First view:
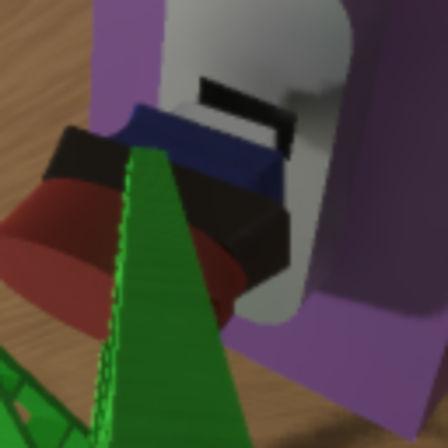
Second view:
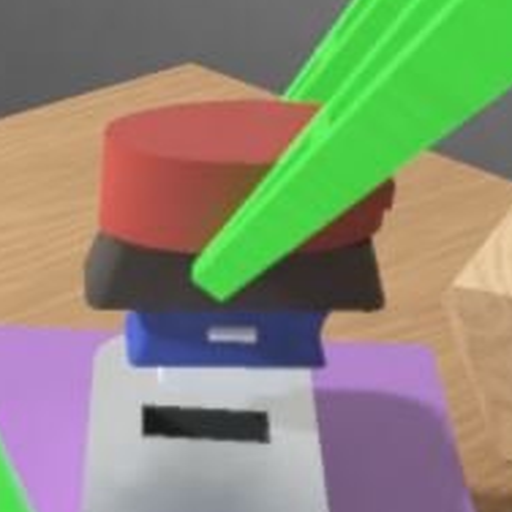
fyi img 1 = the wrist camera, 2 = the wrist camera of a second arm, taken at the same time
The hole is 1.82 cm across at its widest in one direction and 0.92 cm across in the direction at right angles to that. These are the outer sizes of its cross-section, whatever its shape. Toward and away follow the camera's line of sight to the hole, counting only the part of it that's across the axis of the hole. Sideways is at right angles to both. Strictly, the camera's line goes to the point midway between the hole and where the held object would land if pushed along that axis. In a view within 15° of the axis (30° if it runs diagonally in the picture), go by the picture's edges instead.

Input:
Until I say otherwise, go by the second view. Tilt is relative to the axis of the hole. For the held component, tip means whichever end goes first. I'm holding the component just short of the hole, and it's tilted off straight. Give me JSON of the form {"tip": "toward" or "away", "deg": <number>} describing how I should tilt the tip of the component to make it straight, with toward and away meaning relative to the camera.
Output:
{"tip": "toward", "deg": 8}

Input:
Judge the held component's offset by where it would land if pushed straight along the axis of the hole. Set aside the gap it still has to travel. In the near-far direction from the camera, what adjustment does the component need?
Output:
Move it nearer the camera.

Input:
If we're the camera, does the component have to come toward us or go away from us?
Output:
toward us

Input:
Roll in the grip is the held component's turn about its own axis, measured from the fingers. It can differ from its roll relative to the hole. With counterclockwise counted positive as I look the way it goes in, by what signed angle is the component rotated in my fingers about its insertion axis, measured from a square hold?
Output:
10°

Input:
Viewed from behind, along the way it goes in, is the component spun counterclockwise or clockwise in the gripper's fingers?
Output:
counterclockwise

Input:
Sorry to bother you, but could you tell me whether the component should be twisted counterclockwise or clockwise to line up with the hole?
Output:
Clockwise

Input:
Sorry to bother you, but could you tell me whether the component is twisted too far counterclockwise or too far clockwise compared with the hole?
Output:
Counterclockwise

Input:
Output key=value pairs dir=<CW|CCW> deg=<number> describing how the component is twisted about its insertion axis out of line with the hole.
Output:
dir=CCW deg=5

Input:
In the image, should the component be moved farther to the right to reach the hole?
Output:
No

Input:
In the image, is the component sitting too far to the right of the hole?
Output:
Yes

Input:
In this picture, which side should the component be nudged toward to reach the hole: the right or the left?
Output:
It should be nudged toward the left.
